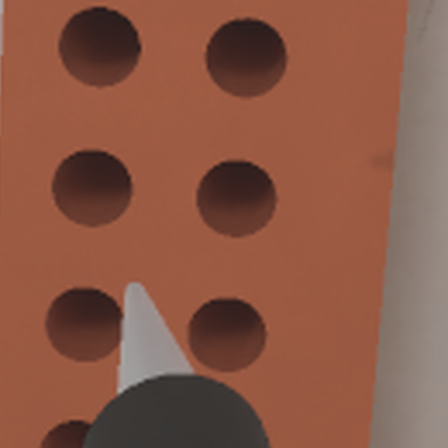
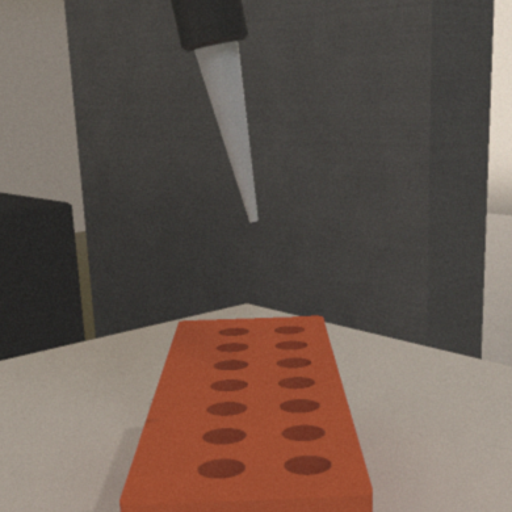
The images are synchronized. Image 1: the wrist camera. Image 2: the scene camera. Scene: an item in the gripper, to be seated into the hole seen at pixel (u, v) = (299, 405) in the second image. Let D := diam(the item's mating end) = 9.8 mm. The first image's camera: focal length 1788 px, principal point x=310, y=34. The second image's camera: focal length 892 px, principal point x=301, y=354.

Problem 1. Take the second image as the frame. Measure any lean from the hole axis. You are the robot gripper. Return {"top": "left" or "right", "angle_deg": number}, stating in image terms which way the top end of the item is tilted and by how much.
{"top": "left", "angle_deg": 10}

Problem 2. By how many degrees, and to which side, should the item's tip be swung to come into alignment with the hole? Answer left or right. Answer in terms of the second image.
10 degrees, left

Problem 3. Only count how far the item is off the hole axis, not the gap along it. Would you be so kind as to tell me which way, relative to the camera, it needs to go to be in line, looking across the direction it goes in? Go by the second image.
Away from the camera

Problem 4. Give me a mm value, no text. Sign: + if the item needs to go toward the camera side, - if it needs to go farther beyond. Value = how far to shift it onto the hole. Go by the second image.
-4.2

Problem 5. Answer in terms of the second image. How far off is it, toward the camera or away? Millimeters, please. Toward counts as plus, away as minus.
+4.2 mm

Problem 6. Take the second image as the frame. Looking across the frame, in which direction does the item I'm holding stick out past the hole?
To the left.

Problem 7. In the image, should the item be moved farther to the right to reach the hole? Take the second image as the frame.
Yes
